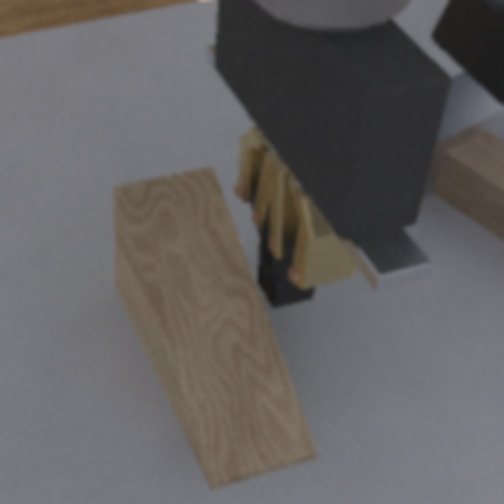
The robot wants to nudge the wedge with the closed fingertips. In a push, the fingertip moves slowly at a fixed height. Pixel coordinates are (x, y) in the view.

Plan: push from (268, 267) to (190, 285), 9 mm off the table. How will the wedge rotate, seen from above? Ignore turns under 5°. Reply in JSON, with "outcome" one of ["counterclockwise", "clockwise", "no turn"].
{"outcome": "counterclockwise"}
